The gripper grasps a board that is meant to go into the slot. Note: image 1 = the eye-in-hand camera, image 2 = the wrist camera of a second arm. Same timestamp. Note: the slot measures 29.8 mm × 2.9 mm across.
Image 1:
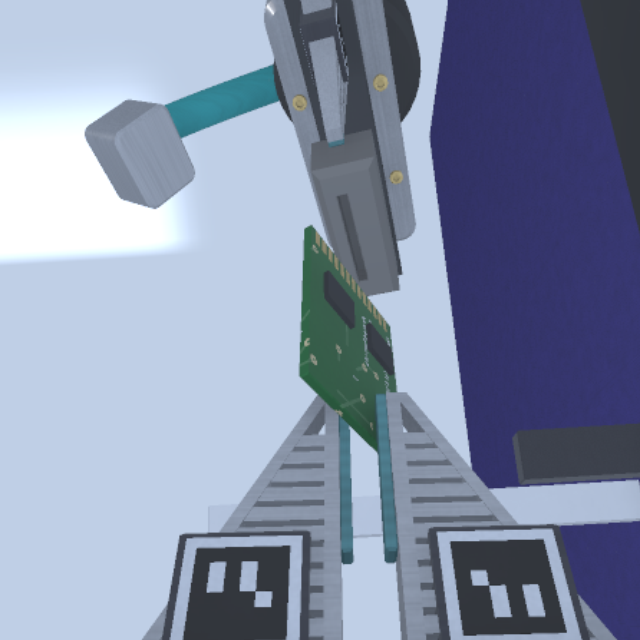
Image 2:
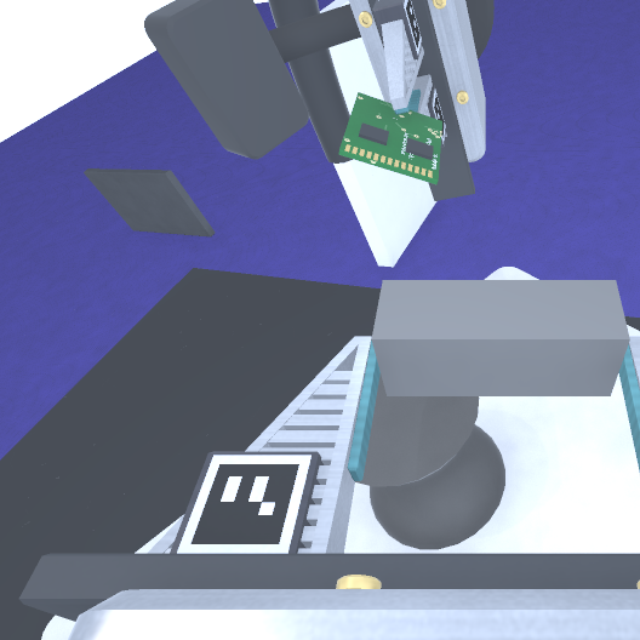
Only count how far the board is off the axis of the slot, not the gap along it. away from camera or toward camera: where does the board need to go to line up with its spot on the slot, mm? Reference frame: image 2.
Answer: toward camera, 9.3 mm

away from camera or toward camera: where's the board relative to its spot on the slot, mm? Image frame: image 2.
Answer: away from camera, 9.3 mm

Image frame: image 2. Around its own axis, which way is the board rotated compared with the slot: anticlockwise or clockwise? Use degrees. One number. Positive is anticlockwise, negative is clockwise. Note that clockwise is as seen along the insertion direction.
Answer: +20

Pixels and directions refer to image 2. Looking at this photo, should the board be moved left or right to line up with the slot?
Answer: It should be moved right.

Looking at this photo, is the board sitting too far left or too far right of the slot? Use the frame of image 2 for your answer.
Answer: It's sitting too far left.

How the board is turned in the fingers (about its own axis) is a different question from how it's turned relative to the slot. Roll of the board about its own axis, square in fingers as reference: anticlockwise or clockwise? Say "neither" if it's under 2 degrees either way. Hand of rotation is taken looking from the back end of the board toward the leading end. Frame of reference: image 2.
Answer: anticlockwise

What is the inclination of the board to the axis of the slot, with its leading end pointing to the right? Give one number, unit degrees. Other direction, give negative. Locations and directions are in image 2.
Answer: +1

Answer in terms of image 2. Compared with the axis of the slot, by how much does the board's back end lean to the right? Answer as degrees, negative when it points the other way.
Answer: -1

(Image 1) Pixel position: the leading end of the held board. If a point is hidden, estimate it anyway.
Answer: (350, 280)

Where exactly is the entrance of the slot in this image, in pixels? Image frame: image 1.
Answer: (353, 241)

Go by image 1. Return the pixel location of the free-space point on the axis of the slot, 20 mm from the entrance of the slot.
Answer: (355, 283)

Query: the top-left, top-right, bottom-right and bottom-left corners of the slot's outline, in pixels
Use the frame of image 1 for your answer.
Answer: (336, 196), (347, 194), (367, 280), (359, 281)

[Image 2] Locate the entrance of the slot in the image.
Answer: (498, 298)

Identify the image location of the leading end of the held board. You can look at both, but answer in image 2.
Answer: (389, 168)

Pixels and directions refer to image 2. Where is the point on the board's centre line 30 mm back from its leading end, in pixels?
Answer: (398, 119)

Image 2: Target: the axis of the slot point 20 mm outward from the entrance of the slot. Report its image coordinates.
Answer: (496, 238)

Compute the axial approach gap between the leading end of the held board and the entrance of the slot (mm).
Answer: 58.0 mm

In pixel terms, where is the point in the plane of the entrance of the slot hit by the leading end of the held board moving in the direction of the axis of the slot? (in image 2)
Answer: (357, 312)

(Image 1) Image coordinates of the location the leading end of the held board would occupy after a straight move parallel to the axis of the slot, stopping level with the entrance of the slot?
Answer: (345, 137)

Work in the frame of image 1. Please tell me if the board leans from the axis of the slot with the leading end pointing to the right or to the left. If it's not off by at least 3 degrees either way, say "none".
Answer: none

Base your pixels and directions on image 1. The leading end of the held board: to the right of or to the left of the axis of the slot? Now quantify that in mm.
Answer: left, 1.1 mm

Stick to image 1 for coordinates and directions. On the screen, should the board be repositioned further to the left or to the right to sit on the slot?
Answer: It should be repositioned further to the right.

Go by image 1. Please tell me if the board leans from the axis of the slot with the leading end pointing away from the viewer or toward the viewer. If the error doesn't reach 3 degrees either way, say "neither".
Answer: neither
